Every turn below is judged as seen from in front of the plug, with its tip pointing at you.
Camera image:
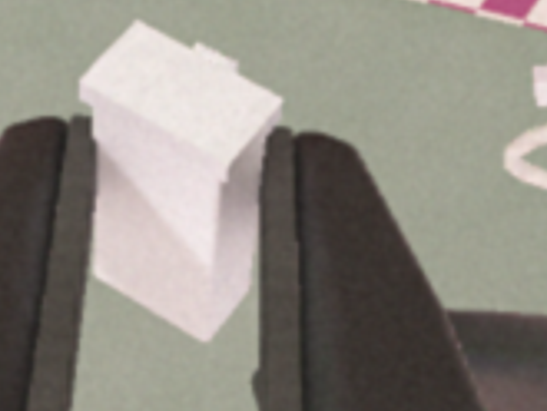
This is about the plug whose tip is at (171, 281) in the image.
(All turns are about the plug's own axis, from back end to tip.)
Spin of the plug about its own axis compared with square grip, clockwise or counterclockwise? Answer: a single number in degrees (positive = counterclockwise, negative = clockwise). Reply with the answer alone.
32

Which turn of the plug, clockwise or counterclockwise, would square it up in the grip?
Clockwise
